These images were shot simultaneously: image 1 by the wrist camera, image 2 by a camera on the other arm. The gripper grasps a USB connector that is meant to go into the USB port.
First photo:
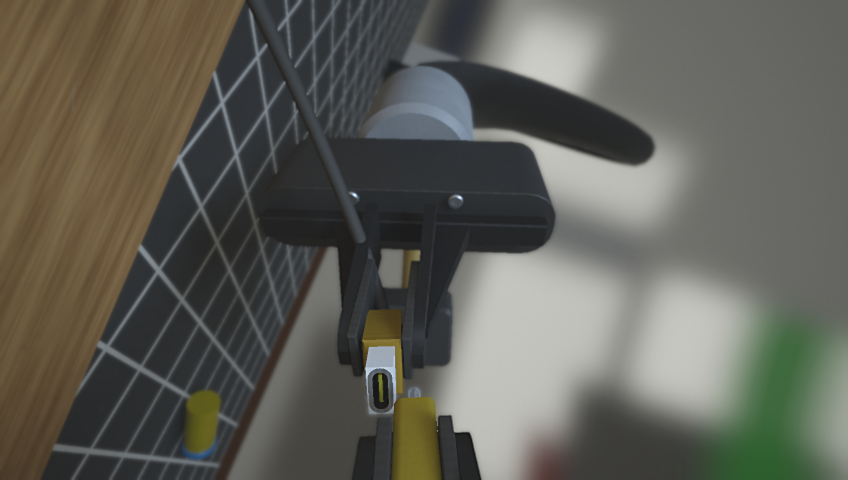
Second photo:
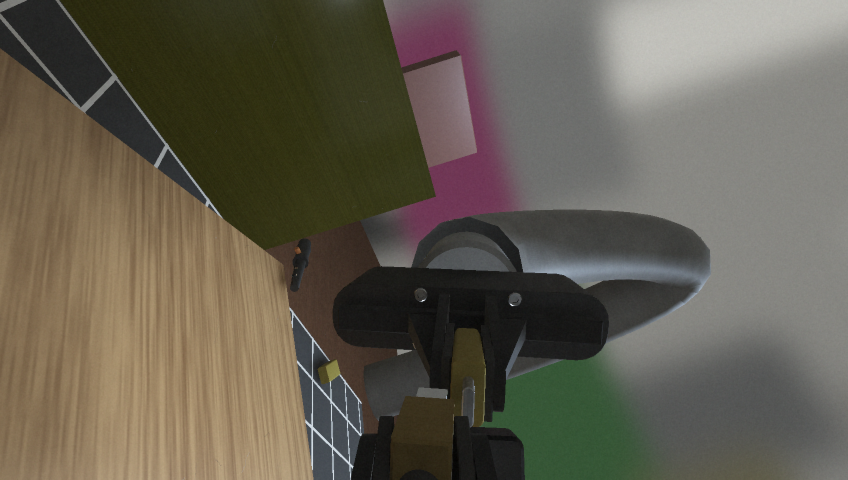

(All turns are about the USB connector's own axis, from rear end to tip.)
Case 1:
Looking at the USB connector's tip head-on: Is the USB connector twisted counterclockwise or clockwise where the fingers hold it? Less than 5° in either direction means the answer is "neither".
neither
